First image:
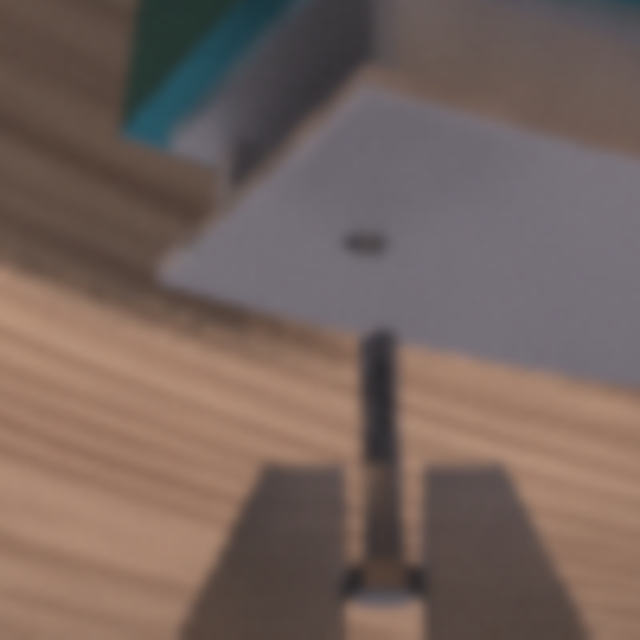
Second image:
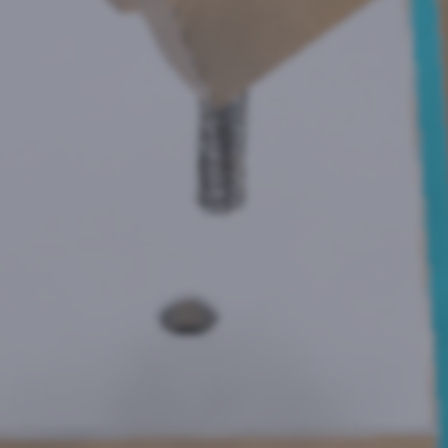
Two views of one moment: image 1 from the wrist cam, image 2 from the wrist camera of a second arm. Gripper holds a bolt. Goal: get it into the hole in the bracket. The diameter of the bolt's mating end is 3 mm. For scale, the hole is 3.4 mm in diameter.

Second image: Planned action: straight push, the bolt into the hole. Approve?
No. Shift the bolt 2 mm left and 2 mm towards the camera. Then push it straight in.
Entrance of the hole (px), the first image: (365, 245)
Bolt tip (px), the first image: (378, 336)
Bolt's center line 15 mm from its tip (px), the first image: (382, 517)
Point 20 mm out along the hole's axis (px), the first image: (365, 481)
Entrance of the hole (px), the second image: (188, 314)
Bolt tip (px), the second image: (220, 202)
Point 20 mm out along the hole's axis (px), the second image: (181, 28)
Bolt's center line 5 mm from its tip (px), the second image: (222, 129)
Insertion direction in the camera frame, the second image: [0.01, 0.67, 0.74]
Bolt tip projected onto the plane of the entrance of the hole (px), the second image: (221, 291)
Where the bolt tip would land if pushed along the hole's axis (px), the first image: (378, 263)

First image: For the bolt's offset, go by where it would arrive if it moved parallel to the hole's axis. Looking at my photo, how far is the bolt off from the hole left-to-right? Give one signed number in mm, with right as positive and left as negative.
+1 mm

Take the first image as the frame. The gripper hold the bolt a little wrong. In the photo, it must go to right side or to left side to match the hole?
Left side
